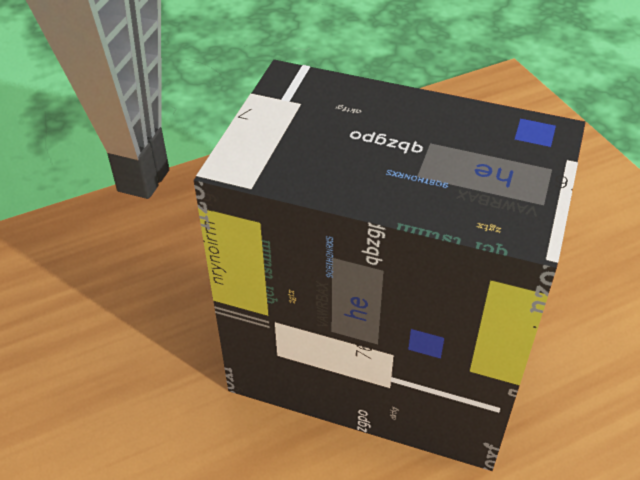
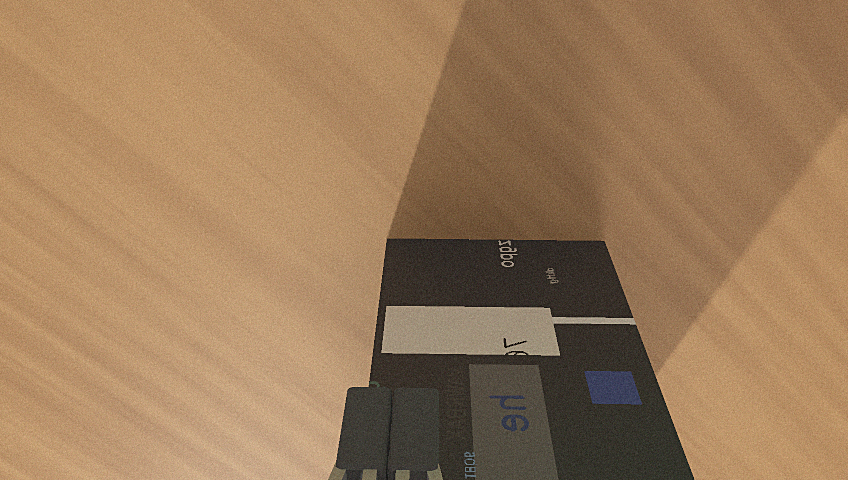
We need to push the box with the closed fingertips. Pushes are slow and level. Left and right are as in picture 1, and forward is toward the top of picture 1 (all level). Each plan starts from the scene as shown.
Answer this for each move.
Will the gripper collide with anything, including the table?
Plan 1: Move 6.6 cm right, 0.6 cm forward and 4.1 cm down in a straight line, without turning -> Yes.
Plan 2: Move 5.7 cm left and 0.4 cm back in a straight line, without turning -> No.
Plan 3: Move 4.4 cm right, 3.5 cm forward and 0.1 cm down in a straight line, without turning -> Yes.
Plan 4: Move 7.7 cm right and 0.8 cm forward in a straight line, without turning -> Yes.
